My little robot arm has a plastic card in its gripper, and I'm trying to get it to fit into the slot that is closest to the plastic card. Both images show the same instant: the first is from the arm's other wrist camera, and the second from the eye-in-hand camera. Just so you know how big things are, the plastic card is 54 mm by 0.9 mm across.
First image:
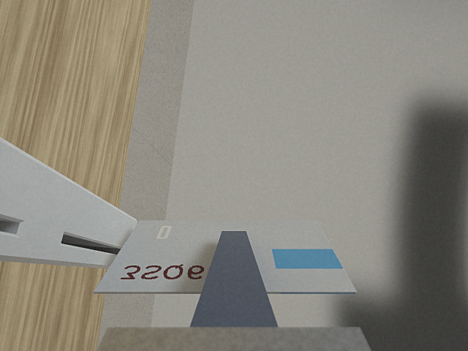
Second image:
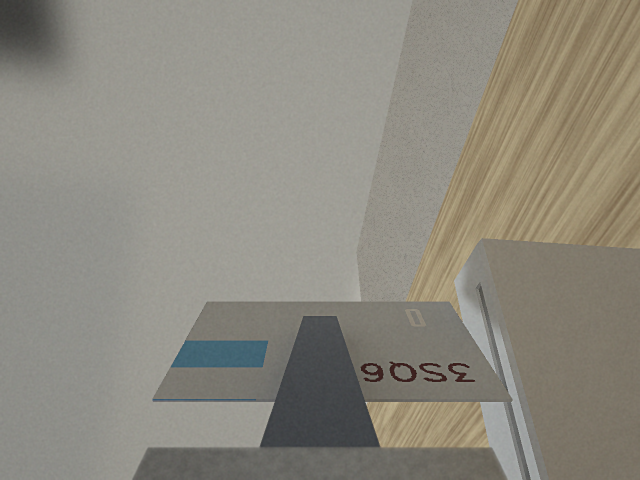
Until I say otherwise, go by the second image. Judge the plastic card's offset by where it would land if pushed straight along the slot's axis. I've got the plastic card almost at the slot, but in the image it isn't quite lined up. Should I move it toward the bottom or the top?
bottom
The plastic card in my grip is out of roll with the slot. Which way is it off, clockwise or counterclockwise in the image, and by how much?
Counterclockwise, by 35°.
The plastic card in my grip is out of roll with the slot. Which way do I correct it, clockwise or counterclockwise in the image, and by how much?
Clockwise, by 35°.
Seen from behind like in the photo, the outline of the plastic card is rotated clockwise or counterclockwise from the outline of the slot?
counterclockwise
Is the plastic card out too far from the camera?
Yes
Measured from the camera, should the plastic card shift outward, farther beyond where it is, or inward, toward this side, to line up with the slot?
Inward
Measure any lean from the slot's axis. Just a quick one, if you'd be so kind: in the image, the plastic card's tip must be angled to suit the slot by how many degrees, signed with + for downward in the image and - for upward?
+3°
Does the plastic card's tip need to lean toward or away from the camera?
It needs to lean away from the camera.
